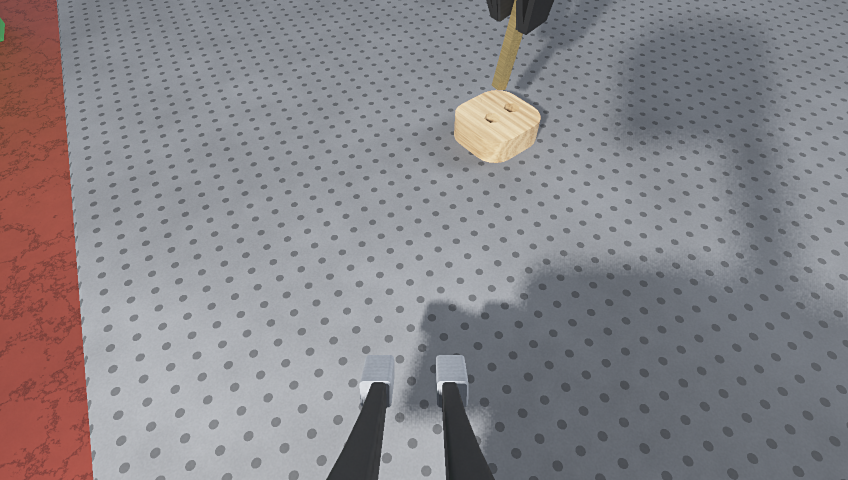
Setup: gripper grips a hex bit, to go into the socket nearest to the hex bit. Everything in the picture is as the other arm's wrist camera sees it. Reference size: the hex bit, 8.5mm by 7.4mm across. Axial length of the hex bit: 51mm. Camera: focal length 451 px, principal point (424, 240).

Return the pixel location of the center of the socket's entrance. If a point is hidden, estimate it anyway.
(492, 117)
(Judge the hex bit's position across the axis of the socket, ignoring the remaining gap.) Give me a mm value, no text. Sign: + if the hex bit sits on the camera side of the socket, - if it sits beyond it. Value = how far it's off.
-1.5
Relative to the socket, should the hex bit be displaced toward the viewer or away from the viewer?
Toward the viewer
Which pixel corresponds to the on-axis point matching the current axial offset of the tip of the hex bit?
(496, 87)
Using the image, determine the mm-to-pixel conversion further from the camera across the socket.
1.1
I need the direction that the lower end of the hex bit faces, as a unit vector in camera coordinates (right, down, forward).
[-0.11, 0.56, 0.82]
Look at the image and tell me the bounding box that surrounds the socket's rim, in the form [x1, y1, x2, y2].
[484, 113, 500, 122]
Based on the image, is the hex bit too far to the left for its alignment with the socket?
No
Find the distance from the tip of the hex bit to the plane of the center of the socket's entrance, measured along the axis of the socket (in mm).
18.4
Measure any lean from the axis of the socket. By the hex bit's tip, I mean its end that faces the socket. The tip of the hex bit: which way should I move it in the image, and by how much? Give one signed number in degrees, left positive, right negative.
-7°
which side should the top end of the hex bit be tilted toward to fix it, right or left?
left
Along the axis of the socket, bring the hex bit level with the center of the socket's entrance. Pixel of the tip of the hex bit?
(495, 116)
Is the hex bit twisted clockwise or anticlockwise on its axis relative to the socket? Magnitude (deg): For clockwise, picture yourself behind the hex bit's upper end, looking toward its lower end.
1° anticlockwise
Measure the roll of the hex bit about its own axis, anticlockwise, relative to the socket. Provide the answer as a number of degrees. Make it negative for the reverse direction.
+1
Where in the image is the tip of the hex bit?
(499, 86)
